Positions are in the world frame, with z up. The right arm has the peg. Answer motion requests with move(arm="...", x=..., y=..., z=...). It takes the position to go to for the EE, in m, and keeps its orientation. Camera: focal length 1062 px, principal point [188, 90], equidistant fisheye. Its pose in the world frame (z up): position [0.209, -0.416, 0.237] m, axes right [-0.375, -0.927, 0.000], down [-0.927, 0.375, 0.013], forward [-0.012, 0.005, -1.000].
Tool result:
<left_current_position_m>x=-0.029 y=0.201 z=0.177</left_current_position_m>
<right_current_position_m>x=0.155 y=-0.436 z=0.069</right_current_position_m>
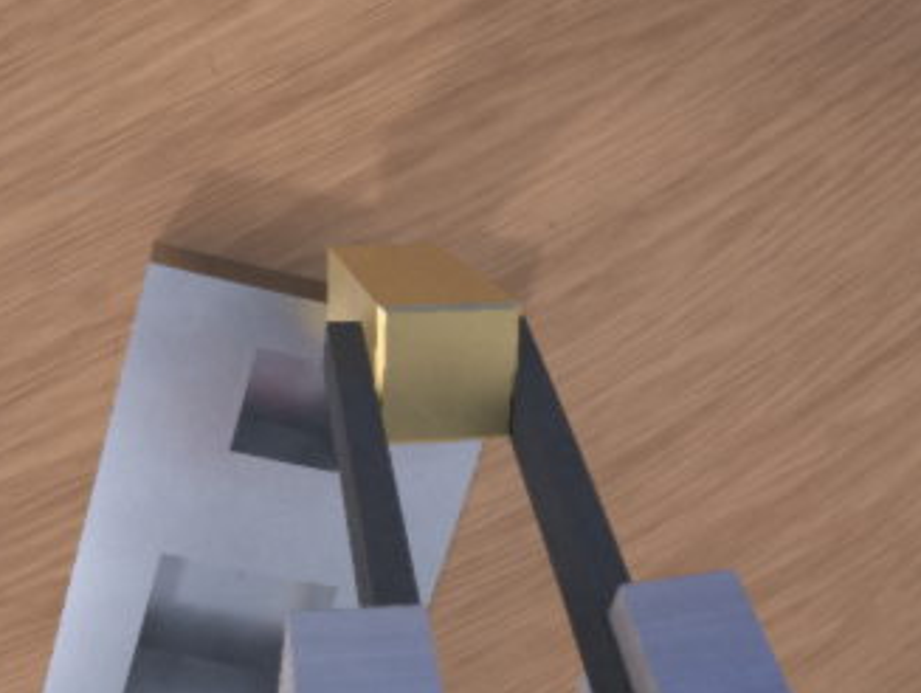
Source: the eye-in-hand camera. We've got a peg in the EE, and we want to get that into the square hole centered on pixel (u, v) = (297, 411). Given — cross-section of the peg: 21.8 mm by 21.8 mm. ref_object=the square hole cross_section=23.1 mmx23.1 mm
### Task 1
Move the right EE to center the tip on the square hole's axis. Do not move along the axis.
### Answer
move(arm="right", x=0.139, y=-0.412, z=0.069)
